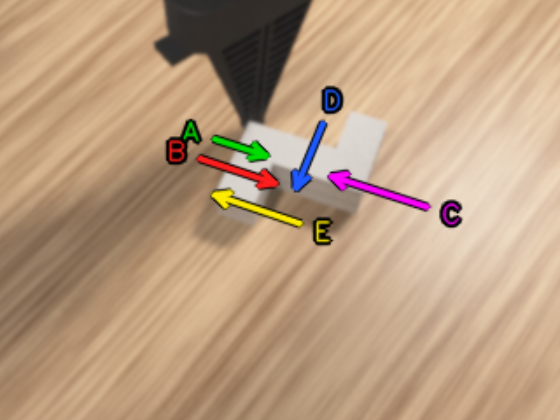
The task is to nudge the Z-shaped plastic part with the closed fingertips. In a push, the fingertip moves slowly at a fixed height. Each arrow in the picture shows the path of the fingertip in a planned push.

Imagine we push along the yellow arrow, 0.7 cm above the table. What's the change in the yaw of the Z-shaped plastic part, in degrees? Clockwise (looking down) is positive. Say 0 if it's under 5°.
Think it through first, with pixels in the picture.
The push goes from (300, 223) to (214, 194).
In the picture, it goes mostly left.
The center of mass is at (303, 167). Projected to the push's height, it's at (302, 173).
The push's line passes below the center of mass.
Pushing left, below the center of mass, turns it clockwise.
Answer: 32
